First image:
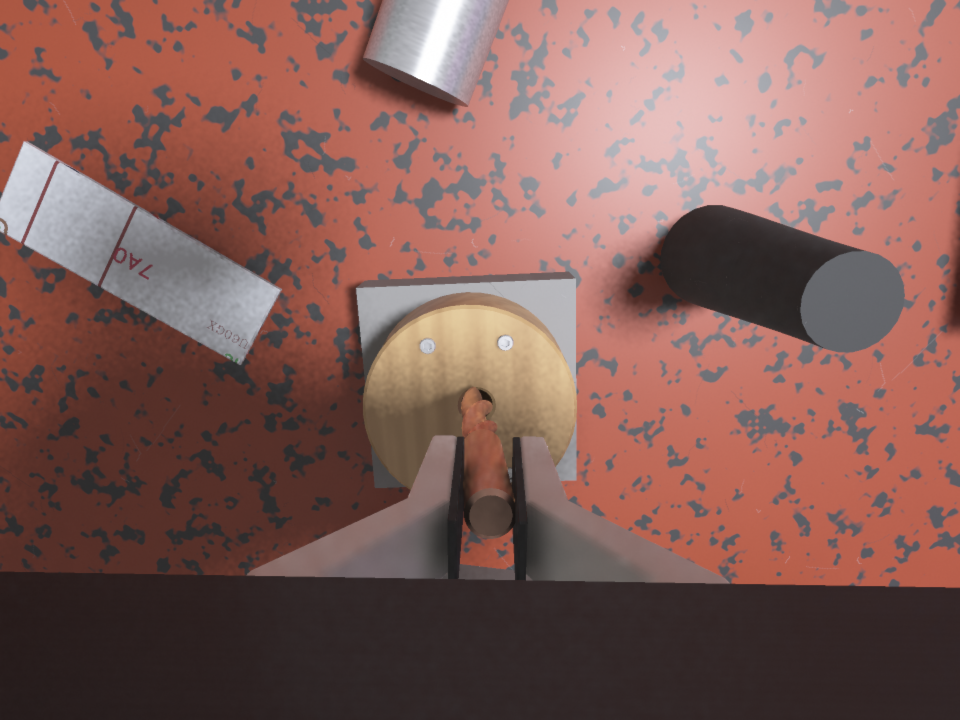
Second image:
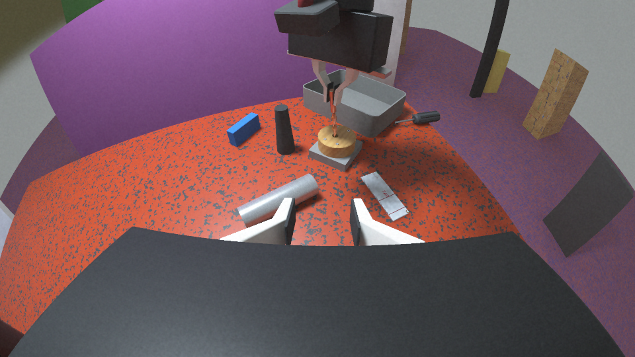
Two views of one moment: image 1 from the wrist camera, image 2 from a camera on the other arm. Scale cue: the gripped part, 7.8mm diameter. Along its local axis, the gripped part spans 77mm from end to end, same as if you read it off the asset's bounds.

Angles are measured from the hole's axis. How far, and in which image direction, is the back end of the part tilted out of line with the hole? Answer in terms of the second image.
5° to the left
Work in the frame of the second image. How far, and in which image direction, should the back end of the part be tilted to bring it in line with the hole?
5° to the right
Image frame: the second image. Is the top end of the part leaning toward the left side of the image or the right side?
Left side
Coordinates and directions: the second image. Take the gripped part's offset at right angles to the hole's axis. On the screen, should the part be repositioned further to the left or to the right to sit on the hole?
It should be repositioned further to the right.
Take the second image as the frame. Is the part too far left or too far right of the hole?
left
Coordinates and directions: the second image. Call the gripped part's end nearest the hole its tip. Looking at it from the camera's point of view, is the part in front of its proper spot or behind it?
front
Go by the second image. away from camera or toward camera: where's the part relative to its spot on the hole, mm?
toward camera, 2 mm
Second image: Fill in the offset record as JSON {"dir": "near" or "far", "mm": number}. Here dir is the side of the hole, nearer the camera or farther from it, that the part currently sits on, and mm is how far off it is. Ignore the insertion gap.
{"dir": "near", "mm": 2}
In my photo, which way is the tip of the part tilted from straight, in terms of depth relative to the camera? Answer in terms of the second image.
Away from the camera
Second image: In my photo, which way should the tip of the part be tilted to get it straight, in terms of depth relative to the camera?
Toward the camera
